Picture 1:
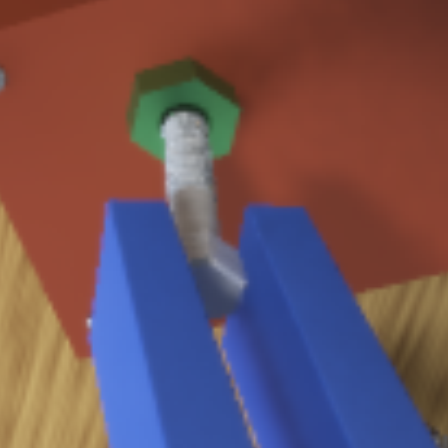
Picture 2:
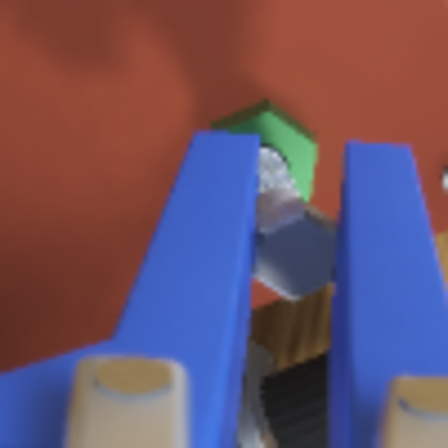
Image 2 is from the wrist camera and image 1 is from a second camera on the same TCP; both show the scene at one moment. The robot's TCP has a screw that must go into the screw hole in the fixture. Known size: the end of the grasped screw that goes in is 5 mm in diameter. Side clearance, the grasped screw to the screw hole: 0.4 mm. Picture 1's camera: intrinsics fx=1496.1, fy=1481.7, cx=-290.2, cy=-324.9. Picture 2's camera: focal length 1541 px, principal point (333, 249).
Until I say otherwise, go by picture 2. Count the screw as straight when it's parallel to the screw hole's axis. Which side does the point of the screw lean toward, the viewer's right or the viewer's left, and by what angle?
The viewer's left, 5.7°

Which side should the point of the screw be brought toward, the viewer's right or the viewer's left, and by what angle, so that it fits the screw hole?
The viewer's right, 5.7°

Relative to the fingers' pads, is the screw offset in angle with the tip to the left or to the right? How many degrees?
Left, 10.3°

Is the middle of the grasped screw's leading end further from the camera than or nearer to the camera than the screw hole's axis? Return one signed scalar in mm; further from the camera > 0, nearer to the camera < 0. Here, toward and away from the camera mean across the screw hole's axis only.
-0.2
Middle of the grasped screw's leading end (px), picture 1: (185, 128)
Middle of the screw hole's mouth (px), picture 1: (185, 124)
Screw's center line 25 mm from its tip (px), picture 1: (201, 292)
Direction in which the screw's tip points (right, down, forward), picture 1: [0.22, -0.38, 0.90]
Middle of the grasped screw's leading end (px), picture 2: (261, 168)
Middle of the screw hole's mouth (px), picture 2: (261, 169)
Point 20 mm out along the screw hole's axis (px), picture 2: (269, 243)
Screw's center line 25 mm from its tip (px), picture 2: (298, 257)
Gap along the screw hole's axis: 0.4 mm
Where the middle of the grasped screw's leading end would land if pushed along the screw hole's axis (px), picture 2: (260, 167)
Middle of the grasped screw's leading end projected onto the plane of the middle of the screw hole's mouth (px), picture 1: (185, 126)
